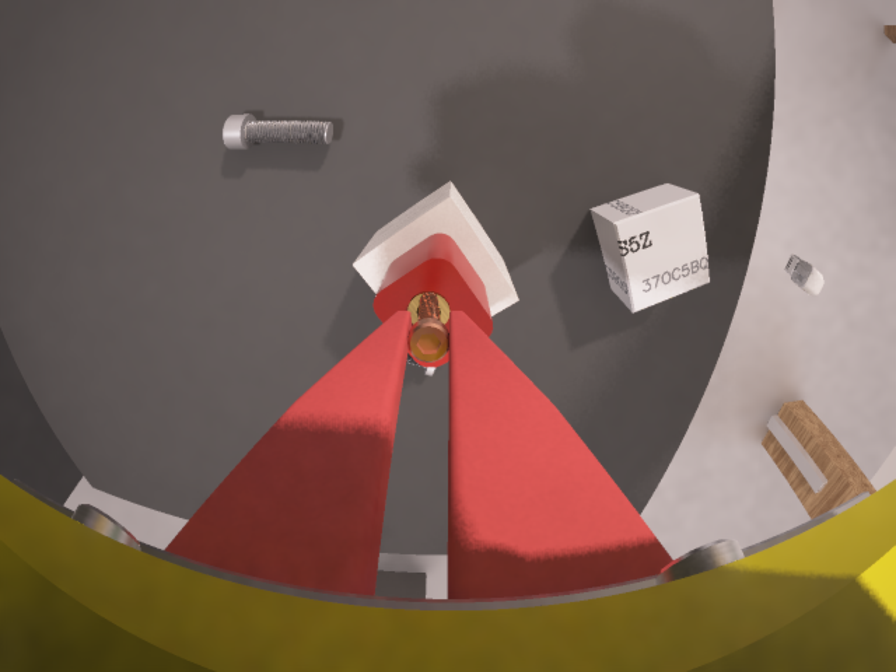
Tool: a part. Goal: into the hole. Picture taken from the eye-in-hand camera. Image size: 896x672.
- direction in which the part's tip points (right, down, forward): [-0.05, -0.34, 0.94]
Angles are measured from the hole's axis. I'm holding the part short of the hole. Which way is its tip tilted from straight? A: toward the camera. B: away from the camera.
B
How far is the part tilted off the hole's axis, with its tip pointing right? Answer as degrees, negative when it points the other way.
-2
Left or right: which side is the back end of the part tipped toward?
Right
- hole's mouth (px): (428,312)
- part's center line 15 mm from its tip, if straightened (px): (425,329)
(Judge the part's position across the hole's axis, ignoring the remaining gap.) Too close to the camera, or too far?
Too close.
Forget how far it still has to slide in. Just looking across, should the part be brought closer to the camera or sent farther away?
farther away
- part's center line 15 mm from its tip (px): (428,319)
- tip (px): (429,301)
